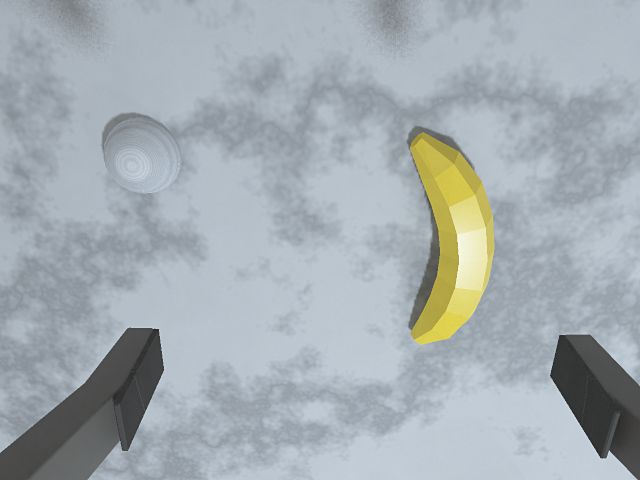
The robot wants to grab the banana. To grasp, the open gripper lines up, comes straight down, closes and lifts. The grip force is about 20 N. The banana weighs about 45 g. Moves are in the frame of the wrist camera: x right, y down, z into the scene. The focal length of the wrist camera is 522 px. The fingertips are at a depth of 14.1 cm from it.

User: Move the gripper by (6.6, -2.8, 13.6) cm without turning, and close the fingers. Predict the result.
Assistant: It's held firmly, and lifts cleanly.

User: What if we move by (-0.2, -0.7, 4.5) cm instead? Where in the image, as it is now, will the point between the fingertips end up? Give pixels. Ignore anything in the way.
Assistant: (342, 305)

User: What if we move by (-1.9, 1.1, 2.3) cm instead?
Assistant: (293, 369)

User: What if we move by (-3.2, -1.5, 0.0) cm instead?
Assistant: (239, 296)

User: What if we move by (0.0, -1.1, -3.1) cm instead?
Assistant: (368, 330)

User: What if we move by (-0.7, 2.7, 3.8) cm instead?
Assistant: (329, 407)

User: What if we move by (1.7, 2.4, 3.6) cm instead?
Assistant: (400, 400)

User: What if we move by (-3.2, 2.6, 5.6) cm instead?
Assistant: (261, 388)

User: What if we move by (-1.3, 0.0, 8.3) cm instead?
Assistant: (312, 310)
